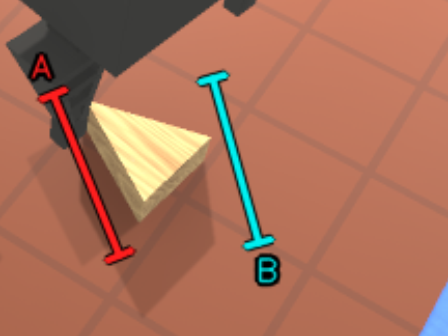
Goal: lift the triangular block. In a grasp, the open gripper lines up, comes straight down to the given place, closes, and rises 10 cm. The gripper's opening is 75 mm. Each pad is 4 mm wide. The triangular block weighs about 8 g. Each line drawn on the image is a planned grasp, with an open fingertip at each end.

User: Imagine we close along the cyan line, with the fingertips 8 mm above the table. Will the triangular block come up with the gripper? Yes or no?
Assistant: No
